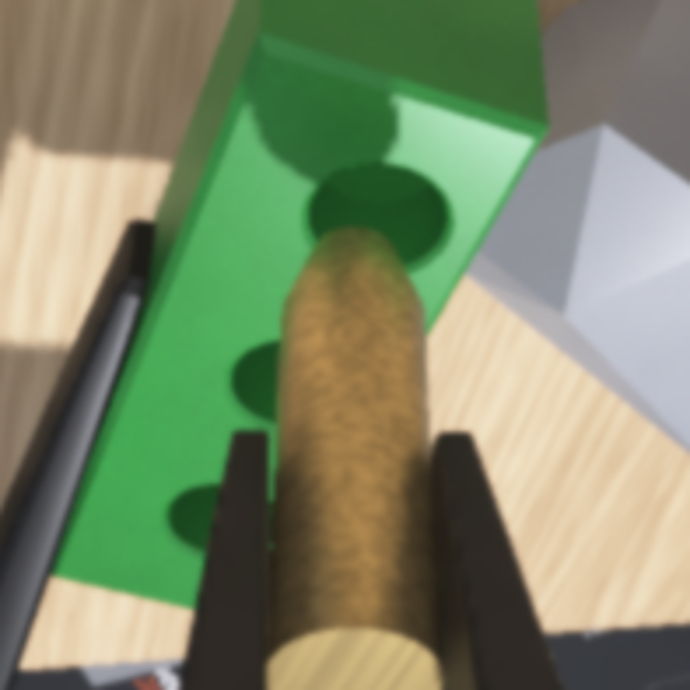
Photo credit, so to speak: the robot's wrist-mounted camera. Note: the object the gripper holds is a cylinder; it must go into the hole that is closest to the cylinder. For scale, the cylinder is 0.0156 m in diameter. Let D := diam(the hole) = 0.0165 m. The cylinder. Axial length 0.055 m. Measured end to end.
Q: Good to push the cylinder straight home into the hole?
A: No. Move the cylinder 3 mm to the right and 4 mm away from the viewer. Then guide it straight in.
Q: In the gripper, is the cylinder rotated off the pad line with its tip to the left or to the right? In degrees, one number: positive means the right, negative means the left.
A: +2
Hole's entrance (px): [377, 222]
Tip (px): [353, 259]
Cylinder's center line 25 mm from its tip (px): [353, 427]
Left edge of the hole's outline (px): [307, 220]
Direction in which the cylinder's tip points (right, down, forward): [0.01, -0.71, 0.70]
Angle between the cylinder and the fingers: 15°
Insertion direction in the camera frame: [0.03, -0.71, 0.70]
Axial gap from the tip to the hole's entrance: 11 mm
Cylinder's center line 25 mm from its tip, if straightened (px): [346, 426]
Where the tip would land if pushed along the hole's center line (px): [355, 198]
